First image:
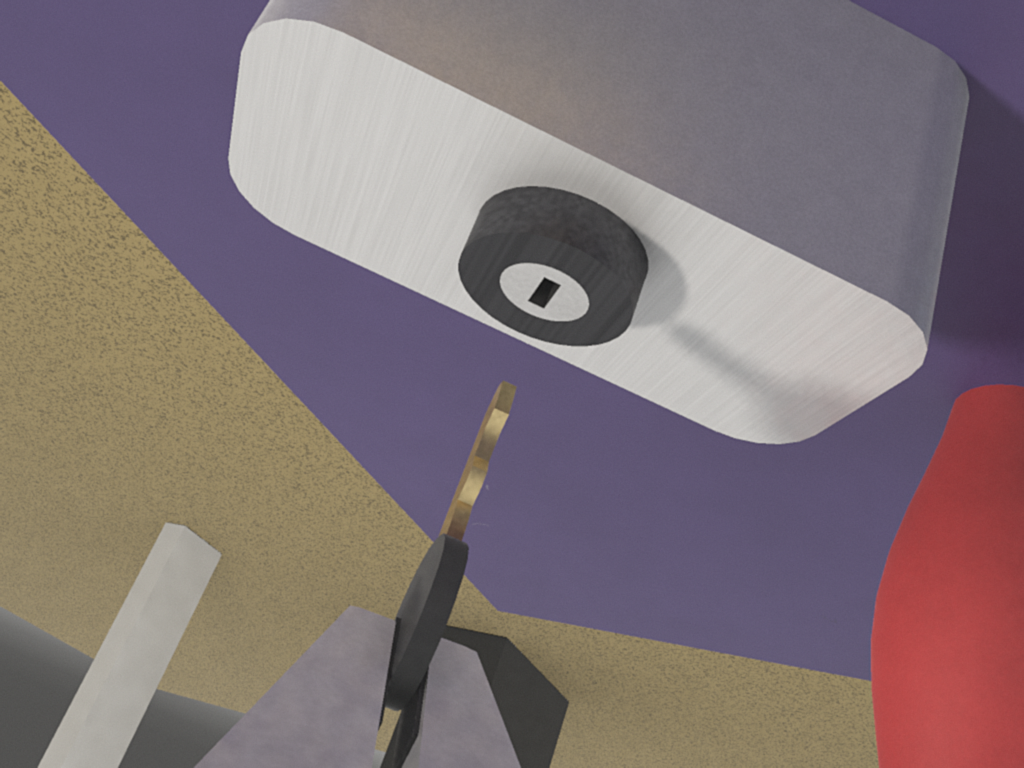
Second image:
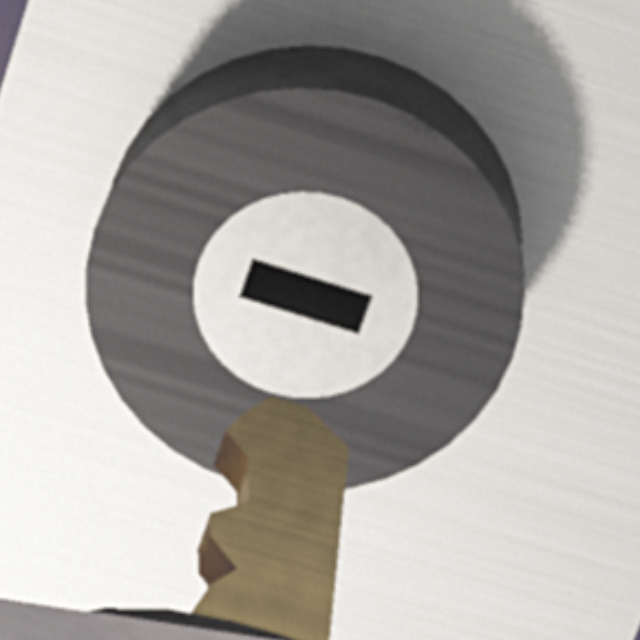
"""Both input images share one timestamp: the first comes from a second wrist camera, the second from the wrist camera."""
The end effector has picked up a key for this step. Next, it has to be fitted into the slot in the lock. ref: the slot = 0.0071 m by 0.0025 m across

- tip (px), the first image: (507, 386)
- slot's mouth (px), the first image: (544, 292)
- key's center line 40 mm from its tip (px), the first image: (394, 686)
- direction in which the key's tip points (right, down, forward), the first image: [0.31, -0.83, 0.47]
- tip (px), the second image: (284, 418)
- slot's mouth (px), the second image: (306, 296)
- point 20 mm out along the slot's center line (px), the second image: (279, 460)
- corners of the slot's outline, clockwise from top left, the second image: (252, 257), (373, 295), (358, 334), (238, 296)
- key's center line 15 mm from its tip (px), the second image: (259, 568)
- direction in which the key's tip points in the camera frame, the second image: [-0.06, -0.30, 0.95]
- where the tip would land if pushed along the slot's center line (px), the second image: (303, 297)
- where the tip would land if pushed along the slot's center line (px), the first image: (543, 292)
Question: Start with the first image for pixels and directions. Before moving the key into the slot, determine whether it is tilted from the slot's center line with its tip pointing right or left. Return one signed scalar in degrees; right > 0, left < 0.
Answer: 0
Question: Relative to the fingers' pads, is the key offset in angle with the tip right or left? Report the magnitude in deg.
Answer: right, 2°
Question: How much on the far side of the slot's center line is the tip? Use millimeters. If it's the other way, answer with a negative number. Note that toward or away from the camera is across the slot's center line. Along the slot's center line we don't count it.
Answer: -0.1
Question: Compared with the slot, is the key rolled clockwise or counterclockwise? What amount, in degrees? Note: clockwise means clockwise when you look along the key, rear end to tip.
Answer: 0°
